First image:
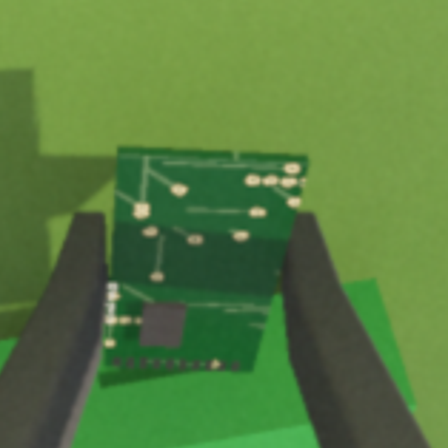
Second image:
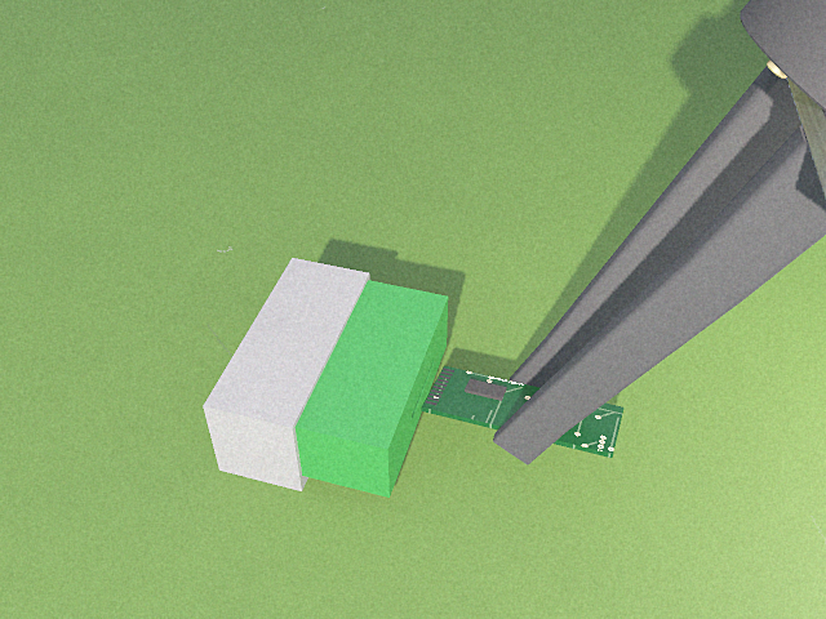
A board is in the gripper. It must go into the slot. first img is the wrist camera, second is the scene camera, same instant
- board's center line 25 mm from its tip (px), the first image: (191, 287)
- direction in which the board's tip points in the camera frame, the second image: [-0.94, -0.21, 0.25]
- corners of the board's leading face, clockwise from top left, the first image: (103, 358), (252, 364), (252, 373), (103, 367)

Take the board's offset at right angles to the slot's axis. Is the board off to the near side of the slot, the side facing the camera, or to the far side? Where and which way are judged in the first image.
near

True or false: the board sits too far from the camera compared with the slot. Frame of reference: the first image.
False
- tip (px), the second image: (432, 387)
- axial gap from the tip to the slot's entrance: 3.1 mm
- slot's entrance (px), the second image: (423, 388)
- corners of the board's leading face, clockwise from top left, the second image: (443, 365), (443, 369), (421, 411), (421, 406)
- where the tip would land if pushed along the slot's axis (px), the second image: (423, 385)
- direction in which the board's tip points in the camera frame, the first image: [-0.08, 0.49, 0.87]
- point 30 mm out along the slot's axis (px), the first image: (181, 268)
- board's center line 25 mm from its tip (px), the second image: (511, 406)

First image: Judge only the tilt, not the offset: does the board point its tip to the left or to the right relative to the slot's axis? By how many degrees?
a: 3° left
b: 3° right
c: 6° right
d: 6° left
a

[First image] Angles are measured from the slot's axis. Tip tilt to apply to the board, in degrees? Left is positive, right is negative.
-3°
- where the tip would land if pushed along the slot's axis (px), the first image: (177, 375)
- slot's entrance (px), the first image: (176, 366)

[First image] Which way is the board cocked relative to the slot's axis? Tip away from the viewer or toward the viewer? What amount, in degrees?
away, 1°
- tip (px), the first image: (178, 366)

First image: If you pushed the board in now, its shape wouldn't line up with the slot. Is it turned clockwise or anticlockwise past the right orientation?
It's turned clockwise past it.
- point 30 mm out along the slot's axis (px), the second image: (517, 409)
